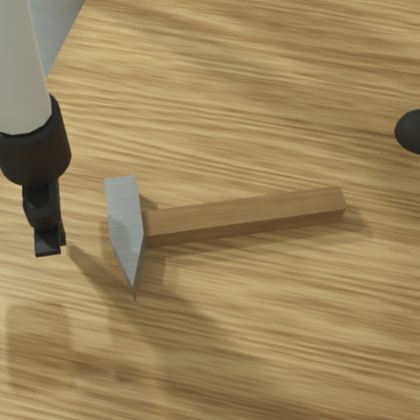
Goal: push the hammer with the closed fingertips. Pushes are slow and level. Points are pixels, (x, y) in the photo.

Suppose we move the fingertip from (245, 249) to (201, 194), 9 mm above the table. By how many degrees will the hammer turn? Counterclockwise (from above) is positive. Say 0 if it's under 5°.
34

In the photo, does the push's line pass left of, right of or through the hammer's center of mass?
Right of it

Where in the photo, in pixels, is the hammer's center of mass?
(137, 225)
